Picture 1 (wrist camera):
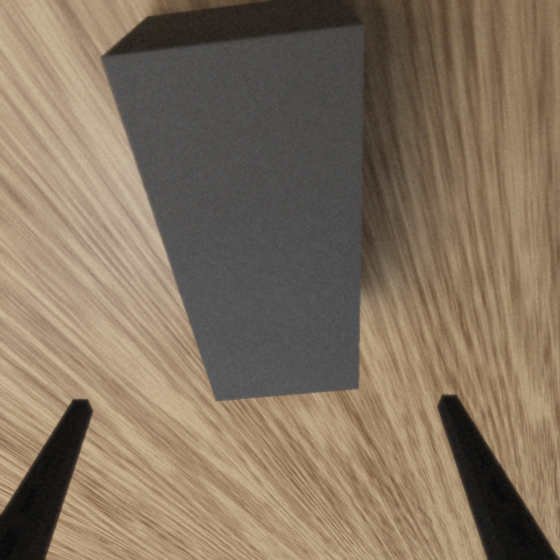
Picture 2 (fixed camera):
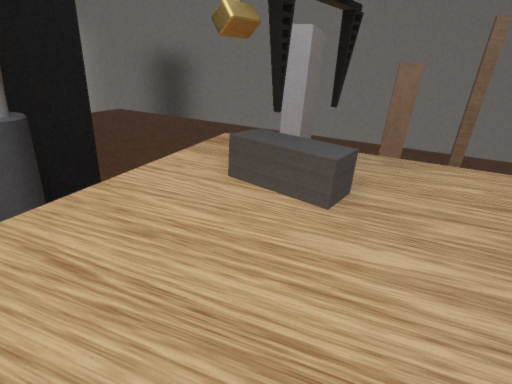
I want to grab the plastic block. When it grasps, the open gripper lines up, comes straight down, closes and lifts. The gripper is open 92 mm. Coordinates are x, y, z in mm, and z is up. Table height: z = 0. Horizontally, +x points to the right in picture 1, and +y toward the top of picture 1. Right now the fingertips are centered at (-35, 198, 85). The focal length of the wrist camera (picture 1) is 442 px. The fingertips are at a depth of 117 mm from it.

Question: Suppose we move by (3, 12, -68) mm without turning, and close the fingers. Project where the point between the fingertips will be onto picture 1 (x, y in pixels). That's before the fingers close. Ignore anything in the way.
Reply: (274, 224)

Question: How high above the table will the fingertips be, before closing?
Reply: 17 mm

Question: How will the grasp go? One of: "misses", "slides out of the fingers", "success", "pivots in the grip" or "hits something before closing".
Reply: success

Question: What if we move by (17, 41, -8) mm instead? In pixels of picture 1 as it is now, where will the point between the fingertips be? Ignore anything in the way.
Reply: (339, 260)
